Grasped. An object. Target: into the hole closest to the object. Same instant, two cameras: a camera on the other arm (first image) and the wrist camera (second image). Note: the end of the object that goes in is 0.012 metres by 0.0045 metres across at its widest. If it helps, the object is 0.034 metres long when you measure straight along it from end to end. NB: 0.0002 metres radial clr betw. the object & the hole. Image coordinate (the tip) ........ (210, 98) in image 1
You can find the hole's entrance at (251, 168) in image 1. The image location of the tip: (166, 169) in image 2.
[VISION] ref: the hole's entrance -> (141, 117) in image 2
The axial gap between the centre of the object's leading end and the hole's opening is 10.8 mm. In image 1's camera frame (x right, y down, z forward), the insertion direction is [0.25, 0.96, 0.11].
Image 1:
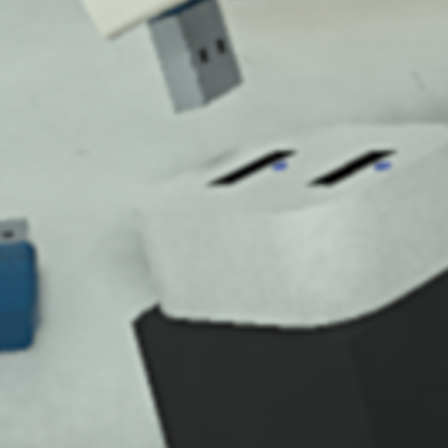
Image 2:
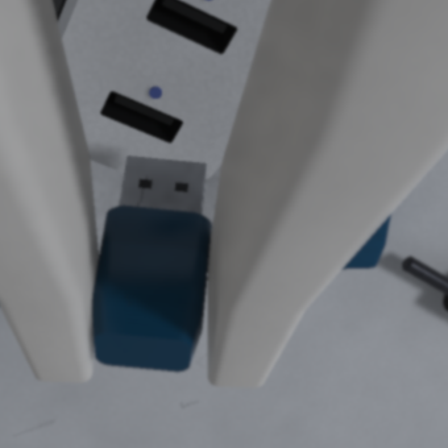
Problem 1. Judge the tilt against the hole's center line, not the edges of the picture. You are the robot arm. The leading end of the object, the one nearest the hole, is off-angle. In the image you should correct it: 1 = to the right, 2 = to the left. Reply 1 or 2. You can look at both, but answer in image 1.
2

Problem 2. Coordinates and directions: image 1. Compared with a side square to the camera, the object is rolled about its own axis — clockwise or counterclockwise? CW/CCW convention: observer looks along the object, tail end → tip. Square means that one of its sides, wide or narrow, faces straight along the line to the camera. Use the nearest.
clockwise

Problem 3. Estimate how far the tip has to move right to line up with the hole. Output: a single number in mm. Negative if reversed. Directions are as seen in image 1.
2.8

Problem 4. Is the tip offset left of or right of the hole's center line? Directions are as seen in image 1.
left

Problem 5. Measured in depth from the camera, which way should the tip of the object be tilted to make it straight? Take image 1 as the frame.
Away from the camera

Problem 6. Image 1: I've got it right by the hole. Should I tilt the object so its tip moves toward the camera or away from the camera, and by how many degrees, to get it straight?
Tip away from the camera, 4°

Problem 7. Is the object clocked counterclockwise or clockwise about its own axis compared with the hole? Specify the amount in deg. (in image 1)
counterclockwise, 23°

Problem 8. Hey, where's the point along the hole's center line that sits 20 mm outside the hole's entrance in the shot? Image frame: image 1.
(211, 17)

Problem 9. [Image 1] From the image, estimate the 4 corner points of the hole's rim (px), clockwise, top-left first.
(203, 185), (272, 151), (298, 150), (230, 185)

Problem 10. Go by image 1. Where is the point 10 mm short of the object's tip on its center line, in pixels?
(186, 21)

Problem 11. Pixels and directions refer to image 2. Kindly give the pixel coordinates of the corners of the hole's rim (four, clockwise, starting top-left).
(110, 89), (184, 121), (171, 144), (98, 114)

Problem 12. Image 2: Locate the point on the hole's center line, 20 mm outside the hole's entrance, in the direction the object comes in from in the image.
(133, 204)

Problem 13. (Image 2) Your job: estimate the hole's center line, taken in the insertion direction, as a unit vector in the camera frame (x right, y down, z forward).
[0.02, -0.81, 0.58]

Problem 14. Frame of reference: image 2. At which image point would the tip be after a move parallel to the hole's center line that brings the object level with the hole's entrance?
(169, 124)

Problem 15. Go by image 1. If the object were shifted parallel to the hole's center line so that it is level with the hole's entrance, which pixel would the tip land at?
(232, 180)

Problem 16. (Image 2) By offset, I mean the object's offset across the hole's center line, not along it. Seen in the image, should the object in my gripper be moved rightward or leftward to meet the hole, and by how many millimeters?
Leftward, 4.4 mm

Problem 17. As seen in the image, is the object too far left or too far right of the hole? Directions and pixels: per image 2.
Too far right
